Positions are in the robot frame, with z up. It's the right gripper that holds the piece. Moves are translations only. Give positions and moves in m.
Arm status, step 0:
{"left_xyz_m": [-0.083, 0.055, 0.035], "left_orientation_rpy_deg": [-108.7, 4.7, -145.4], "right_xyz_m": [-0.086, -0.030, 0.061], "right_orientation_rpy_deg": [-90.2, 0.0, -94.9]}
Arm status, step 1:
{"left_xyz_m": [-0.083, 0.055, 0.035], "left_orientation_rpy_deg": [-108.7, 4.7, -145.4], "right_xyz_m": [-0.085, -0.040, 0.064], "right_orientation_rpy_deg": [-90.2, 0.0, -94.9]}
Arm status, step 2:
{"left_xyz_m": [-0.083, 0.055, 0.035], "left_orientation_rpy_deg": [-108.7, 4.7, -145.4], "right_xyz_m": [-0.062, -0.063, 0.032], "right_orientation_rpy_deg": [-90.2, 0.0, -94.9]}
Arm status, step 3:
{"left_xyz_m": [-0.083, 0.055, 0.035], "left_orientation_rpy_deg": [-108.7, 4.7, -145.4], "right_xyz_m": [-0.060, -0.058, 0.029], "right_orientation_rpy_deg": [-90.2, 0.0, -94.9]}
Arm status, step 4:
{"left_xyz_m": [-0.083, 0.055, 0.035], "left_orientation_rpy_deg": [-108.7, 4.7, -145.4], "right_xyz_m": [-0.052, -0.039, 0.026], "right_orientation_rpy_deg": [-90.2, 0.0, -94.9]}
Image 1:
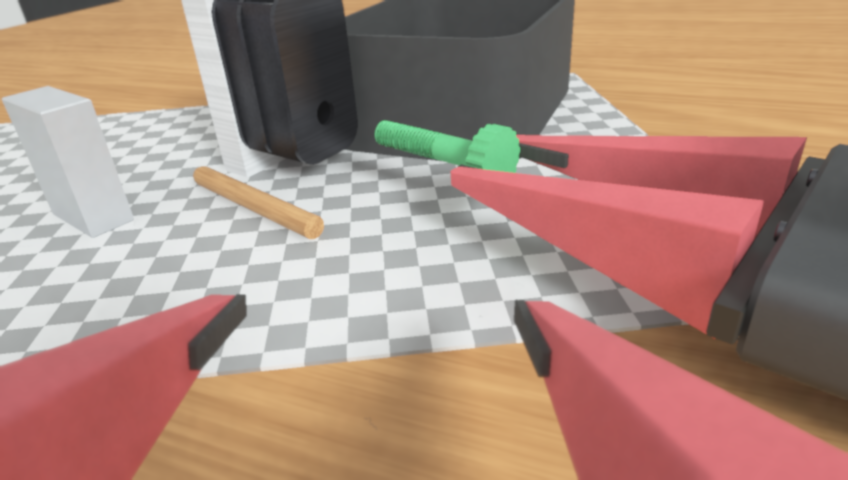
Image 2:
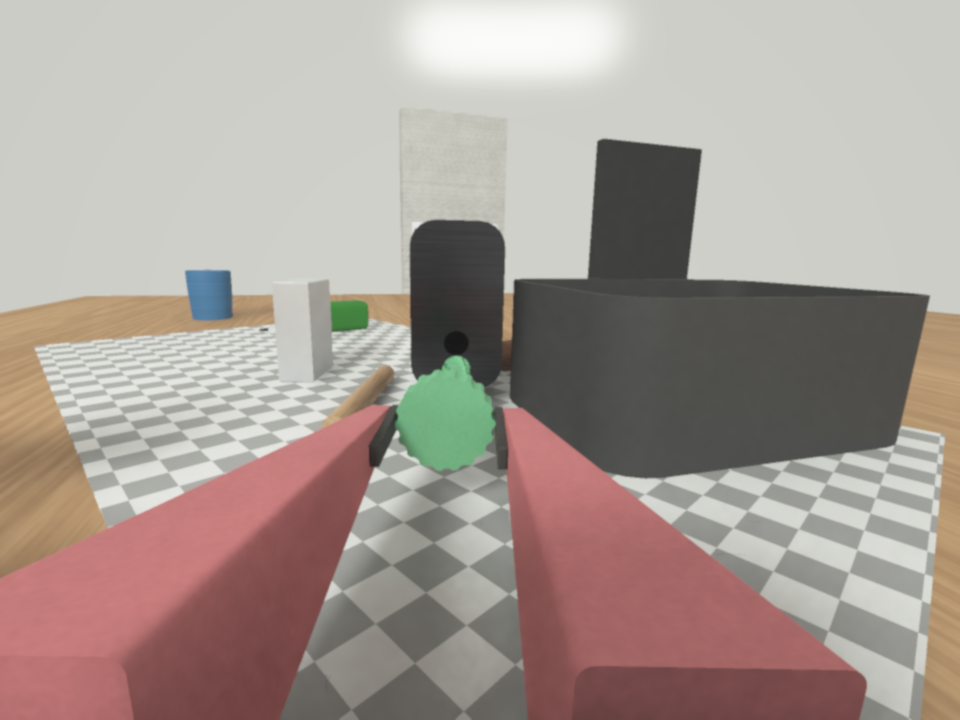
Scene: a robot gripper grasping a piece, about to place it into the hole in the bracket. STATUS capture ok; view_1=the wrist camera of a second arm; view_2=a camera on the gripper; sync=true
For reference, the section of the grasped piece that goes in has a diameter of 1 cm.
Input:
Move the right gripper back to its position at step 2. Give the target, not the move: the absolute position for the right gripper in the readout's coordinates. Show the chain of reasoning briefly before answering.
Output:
Now at [-0.052, -0.039, 0.026]
Move by [-0.010, -0.024, 0.006]
x: -0.052 - 0.010 = -0.062
y: -0.039 - 0.024 = -0.063
z: 0.026 + 0.006 = 0.032
Final answer: [-0.062, -0.063, 0.032]

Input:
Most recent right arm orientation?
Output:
[-90.2, 0.0, -94.9]

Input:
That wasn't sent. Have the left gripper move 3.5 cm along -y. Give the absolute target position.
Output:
[-0.083, 0.020, 0.035]
